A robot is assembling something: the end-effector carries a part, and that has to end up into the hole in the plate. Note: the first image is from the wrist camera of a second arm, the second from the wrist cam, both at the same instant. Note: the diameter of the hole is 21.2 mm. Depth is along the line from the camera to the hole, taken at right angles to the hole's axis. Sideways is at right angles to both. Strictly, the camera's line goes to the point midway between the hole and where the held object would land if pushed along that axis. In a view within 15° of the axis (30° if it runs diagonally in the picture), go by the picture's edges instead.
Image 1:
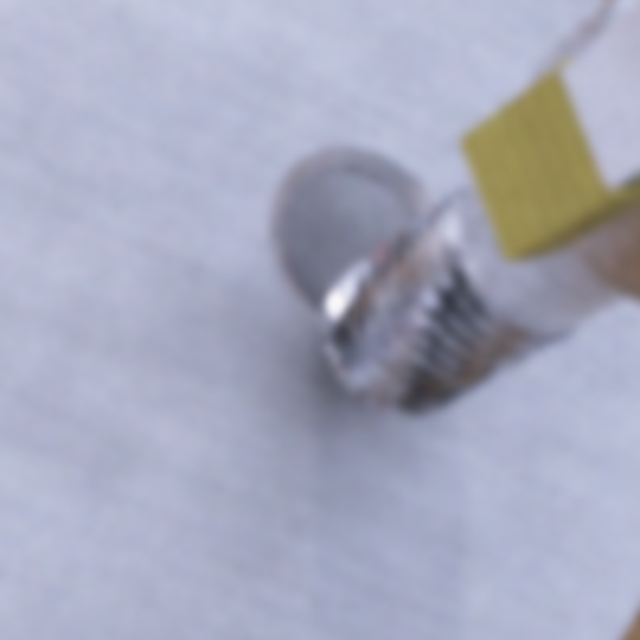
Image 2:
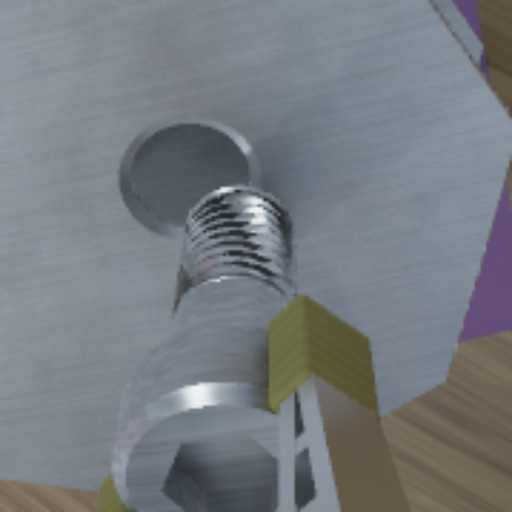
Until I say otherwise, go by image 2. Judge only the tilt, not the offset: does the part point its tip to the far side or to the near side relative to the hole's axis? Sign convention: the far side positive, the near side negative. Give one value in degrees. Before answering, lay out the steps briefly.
If it were straight, the part would be seen about 32° from end-on
It's seen about 30° from end-on
Its rear end leans 32 - 30 = 2° to the near side, so its tip points to the far side
Answer: 2
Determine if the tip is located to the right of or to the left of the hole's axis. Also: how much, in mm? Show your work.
Tip at [239, 230], hole at [190, 181]
Gap along the axis ≈ 1.5 mm
Pushed straight in, it lands at [239, 226]
Its miss has a component of 50.3 px right
Scale that way ≈ 5.65 px/mm
Offset = 50.3 / 5.65 = 8.9 mm
Answer: 8.9 mm right
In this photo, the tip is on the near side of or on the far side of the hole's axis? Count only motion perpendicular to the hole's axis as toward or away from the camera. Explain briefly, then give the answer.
Image 2: tip at [239, 230], hole at [190, 181]
Image 1: tip at [394, 341], hole at [363, 244]
Let g be the gap along the axis, d the offset away from image 2's camera, and s the offset to the right in image 2
s ≈ 8.9 mm
In image 2 it looks 8.3 mm out along the axis: 0.5 g + 0.87 d - 0.04 s = 8.3
In image 1 it looks -3.5 mm out along the axis: 0.59 g - 0.75 d + 0.29 s = -3.5
Solving: g = 1.4 mm, d = 9.2 mm
Answer: far side
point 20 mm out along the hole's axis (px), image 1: [451, 185]
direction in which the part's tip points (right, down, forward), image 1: [-0.49, 0.23, 0.84]
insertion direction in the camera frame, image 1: [-0.50, 0.18, 0.85]
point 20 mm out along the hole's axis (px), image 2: [186, 242]
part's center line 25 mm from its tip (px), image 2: [235, 309]
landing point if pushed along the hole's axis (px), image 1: [388, 345]
